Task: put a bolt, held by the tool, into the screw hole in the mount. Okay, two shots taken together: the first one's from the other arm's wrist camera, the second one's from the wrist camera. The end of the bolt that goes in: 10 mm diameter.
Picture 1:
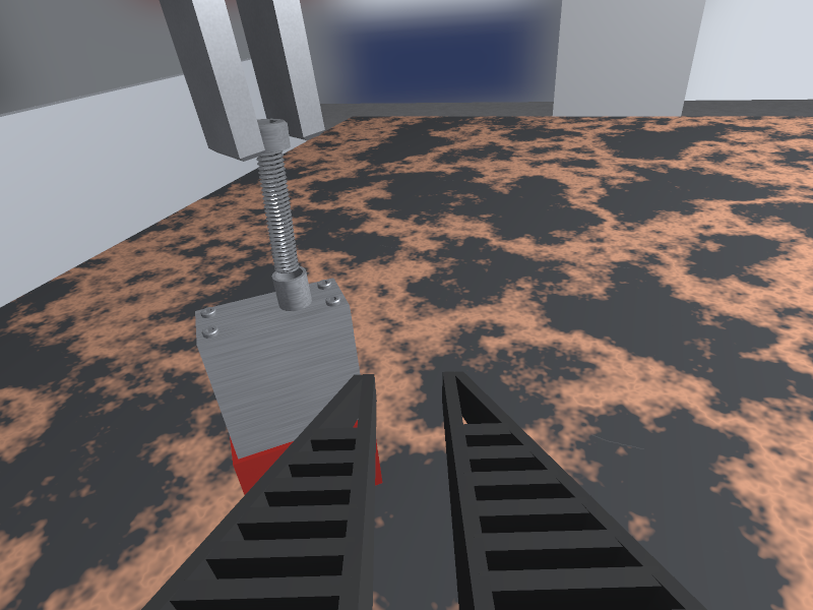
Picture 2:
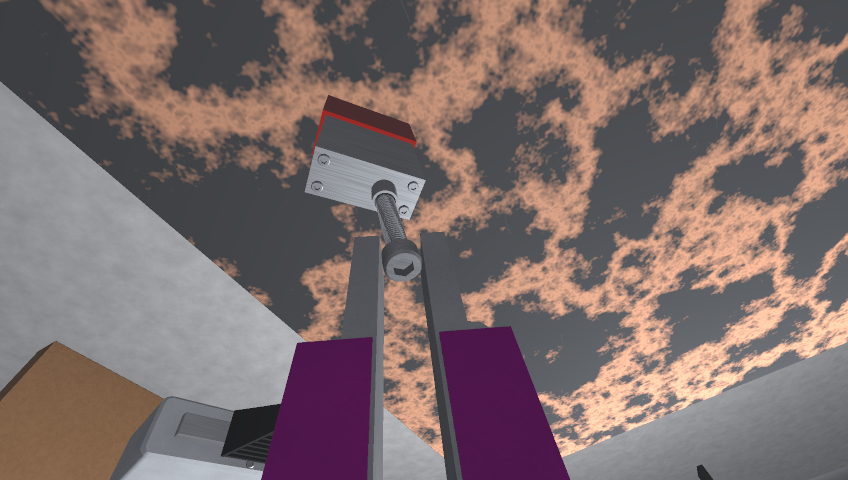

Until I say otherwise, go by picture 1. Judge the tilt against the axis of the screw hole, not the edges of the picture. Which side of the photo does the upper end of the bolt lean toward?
The right.
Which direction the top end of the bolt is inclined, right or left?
It is inclined to the right.
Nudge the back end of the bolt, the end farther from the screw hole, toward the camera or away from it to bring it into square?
Toward the camera
